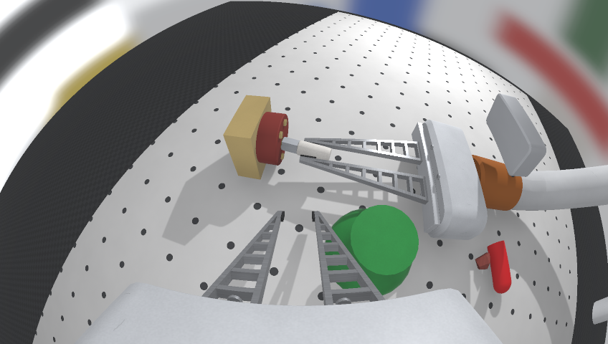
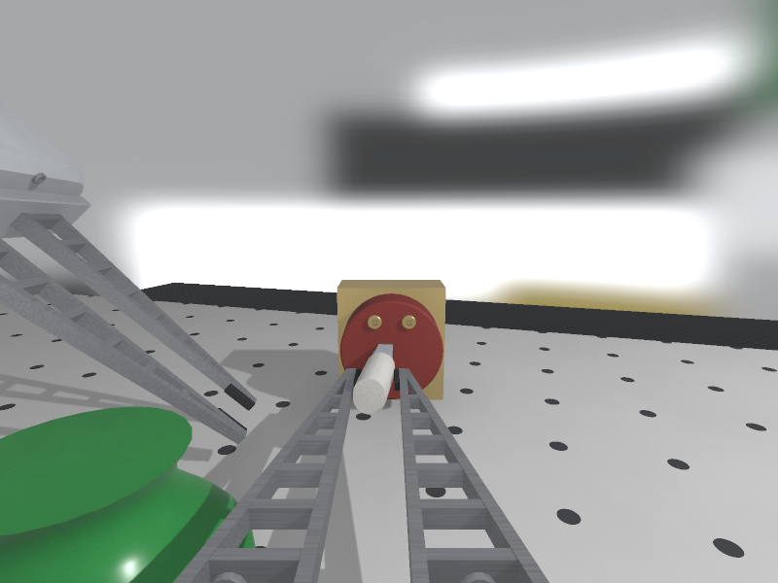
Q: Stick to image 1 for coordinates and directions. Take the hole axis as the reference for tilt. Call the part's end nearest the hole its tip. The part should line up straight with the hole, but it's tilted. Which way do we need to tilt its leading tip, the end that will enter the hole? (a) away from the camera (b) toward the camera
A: b

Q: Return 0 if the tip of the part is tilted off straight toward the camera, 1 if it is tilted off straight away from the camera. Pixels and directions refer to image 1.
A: 1

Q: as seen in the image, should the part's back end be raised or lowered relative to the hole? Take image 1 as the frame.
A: it should be raised.

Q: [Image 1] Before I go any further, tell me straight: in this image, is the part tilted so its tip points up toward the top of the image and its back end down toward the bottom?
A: Yes
